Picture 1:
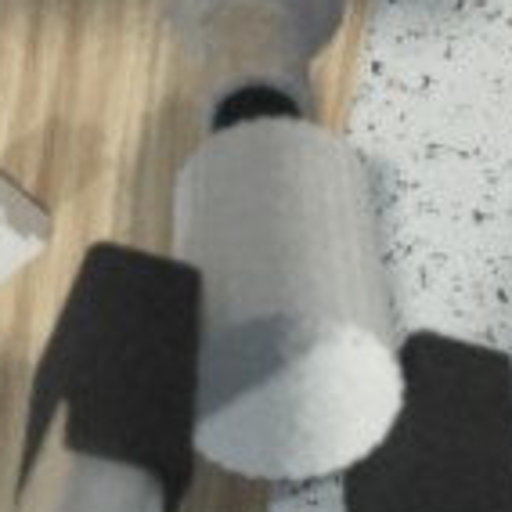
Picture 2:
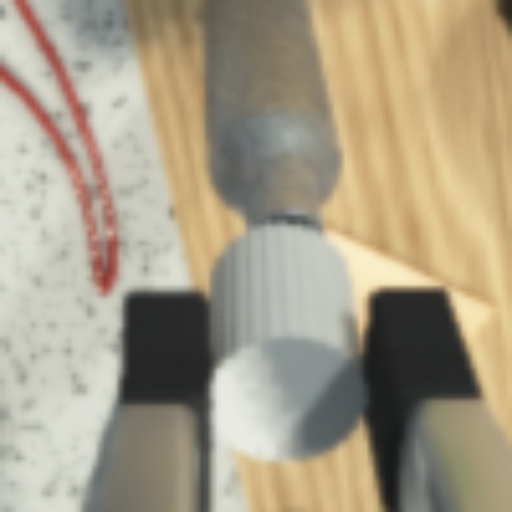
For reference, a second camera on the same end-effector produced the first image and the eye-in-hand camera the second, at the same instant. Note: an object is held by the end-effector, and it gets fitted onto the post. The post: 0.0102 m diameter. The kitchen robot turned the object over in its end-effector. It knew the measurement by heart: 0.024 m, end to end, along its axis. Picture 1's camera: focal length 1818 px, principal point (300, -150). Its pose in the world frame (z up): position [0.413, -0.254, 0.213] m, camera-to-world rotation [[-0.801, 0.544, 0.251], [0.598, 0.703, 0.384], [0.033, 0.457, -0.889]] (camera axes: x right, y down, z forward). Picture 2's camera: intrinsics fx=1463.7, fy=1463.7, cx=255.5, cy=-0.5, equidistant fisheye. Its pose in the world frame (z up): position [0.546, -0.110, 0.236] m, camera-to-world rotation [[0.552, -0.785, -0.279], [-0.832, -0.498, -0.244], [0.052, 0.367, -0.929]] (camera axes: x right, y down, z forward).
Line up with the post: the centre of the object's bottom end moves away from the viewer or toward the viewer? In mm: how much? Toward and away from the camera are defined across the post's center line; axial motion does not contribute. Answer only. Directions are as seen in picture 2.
Away, 0.6 mm
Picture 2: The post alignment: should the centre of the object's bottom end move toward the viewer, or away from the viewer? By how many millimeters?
Away, 0.6 mm
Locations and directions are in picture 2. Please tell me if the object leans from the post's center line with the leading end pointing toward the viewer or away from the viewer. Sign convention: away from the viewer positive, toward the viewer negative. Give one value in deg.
1
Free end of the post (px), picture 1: (257, 122)
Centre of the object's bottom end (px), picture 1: (272, 197)
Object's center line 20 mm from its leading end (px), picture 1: (285, 361)
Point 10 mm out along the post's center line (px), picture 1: (259, 190)
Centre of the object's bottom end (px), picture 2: (280, 283)
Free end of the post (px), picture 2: (286, 244)
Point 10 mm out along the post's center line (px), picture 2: (292, 286)
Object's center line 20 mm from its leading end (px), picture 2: (286, 379)
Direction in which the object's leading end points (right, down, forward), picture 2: [-0.02, -0.36, 0.93]
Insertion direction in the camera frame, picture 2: [-0.05, -0.37, 0.93]
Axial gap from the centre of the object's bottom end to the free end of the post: 9.9 mm
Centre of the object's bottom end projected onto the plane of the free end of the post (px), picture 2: (275, 242)
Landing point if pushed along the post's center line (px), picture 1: (270, 130)
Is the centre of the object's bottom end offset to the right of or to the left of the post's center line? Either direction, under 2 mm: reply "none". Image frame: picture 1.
none
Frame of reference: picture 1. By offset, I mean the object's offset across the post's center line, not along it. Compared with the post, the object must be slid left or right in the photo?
Left
